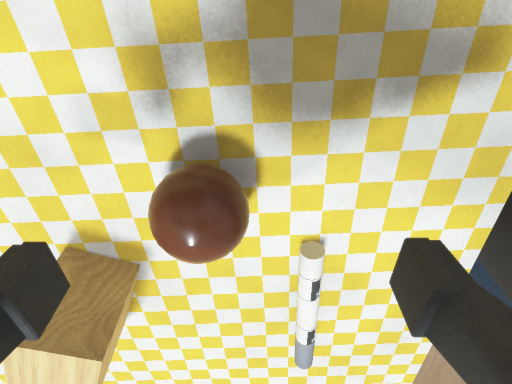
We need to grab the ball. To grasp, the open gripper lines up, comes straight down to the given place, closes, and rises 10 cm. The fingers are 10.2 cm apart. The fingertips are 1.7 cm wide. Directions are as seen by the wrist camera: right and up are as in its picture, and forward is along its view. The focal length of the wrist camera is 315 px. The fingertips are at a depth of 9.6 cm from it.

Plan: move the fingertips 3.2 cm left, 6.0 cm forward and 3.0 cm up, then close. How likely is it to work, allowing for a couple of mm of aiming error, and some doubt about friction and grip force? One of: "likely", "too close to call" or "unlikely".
too close to call

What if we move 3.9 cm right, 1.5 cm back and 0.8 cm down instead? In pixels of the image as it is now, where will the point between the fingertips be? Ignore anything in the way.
(374, 305)

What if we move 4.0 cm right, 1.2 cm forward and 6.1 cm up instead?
(348, 74)

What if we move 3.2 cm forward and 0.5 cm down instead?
(234, 256)

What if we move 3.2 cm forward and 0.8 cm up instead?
(234, 225)

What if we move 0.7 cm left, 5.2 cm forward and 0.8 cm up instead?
(223, 221)

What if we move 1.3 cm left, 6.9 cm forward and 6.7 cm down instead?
(214, 361)

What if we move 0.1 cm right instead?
(229, 262)
